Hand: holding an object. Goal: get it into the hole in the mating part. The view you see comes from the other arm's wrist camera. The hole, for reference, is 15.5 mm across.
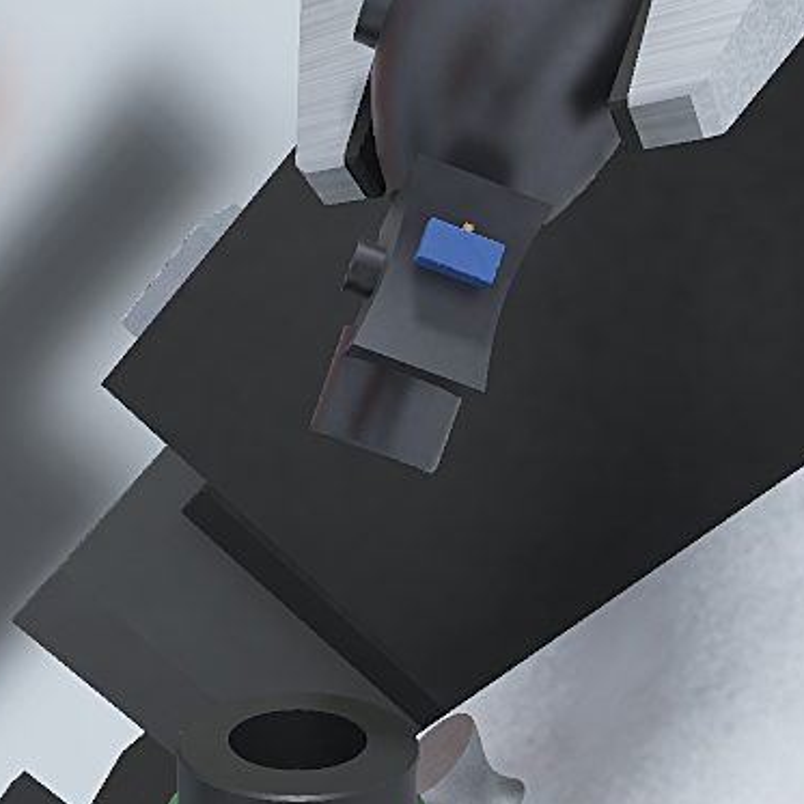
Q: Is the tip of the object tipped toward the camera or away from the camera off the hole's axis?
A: toward
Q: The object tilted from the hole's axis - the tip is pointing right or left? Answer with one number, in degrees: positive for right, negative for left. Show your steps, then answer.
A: Tip at (371, 452)
30 mm back along its center line: (475, 160)
If it were straight, that would be at (380, 129)
The difference has a component of 99.8 px right
At about 10.5 px/mm, that's 99.8 / 10.5 = 9.5 mm
Its back end leans asin(9.5 / 30) = 18° that way, so its tip points left
So: -18
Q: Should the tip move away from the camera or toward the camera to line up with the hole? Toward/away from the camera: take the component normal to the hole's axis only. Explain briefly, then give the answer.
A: Tip at (371, 452), hole at (297, 738)
Gap along the axis ≈ 31.8 mm
Pushed straight in, it lands at (363, 734)
Its miss has a component of 4.5 px away from the camera
Scale that way ≈ 3.9 px/mm
Offset = 4.5 / 3.9 = 1.2 mm
So: toward
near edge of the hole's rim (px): (295, 770)
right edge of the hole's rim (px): (367, 739)
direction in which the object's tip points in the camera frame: [-0.33, 0.93, 0.14]
